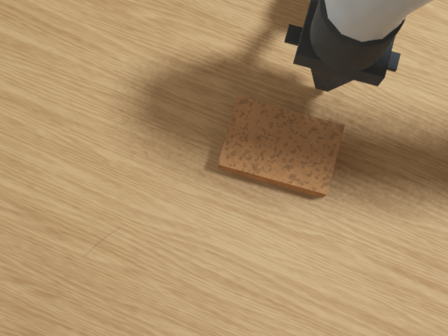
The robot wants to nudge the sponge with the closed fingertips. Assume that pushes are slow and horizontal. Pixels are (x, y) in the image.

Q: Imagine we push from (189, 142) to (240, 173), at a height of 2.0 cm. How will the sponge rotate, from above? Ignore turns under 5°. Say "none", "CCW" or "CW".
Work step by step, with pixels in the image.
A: In the image, it goes mostly right.
The center of mass is at (280, 147).
The push's line passes below the center of mass.
Pushing right, below the center of mass, turns it counterclockwise.
Answer: CCW
